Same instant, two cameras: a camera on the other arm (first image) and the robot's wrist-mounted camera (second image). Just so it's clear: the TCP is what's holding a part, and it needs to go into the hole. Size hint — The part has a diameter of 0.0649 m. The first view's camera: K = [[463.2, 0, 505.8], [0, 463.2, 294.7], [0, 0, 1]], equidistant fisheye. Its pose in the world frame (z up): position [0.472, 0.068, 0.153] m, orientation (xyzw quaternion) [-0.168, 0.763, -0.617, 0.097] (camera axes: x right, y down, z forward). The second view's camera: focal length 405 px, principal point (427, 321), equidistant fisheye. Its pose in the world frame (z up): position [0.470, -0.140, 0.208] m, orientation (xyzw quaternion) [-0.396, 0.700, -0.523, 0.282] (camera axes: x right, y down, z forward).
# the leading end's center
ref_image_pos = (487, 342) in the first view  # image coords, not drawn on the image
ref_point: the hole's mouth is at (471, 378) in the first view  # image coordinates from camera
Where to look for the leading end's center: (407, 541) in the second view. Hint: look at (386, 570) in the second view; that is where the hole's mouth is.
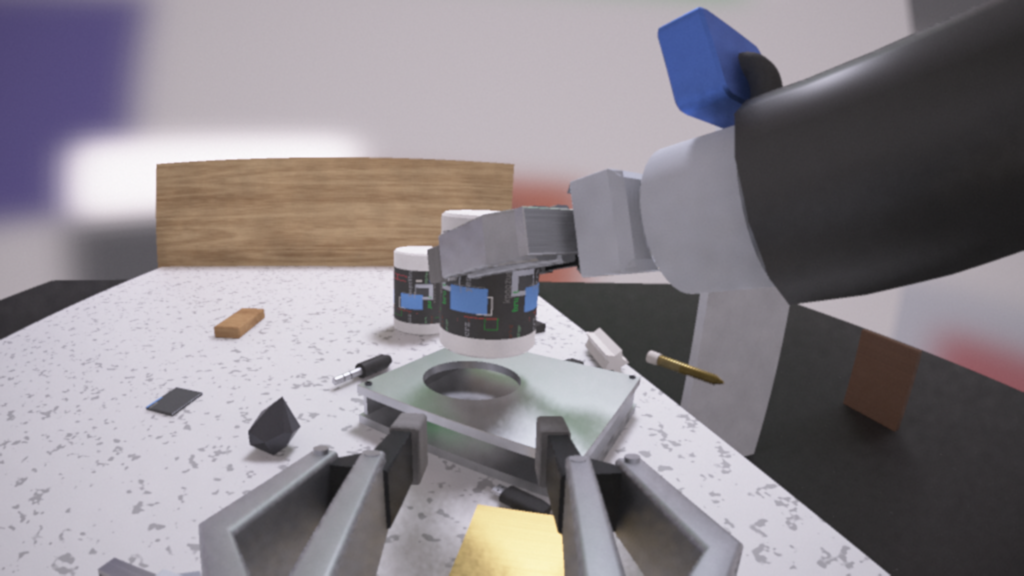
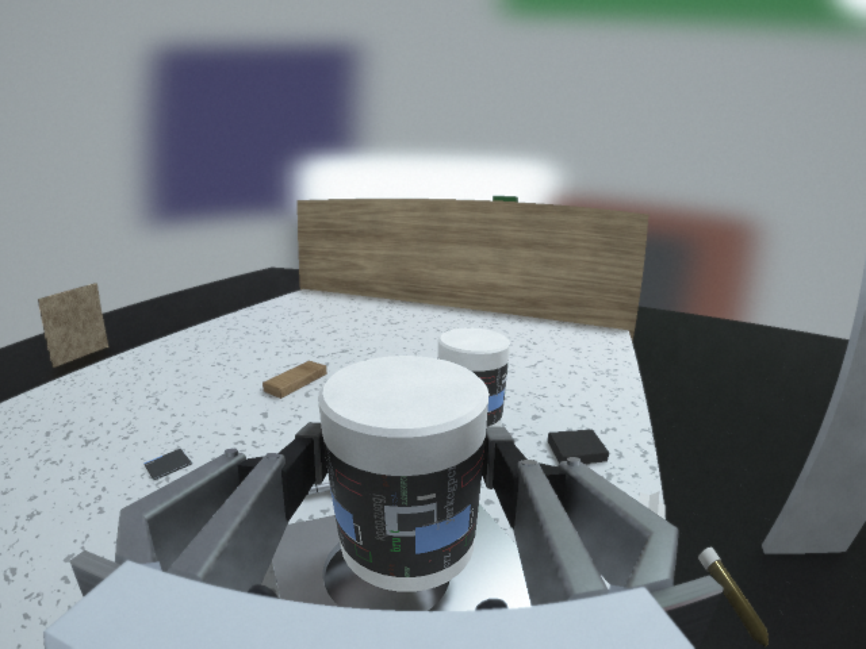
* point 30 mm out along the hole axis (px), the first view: (473, 336)
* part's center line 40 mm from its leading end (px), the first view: (489, 285)
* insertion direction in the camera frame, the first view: [-0.06, 0.97, 0.22]
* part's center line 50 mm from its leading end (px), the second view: (405, 464)
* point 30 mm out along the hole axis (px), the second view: (383, 533)
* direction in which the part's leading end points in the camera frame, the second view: [-0.01, 0.96, 0.30]
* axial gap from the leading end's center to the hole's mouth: 24 mm
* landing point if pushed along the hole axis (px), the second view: (407, 570)
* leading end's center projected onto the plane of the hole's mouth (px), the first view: (485, 375)

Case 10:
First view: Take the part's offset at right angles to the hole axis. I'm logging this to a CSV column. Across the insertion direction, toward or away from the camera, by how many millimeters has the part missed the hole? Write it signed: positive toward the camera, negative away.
-7

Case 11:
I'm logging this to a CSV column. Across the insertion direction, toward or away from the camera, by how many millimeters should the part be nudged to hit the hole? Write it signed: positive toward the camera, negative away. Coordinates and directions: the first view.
7

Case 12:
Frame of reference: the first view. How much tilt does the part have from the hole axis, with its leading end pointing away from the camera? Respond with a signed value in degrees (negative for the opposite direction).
0
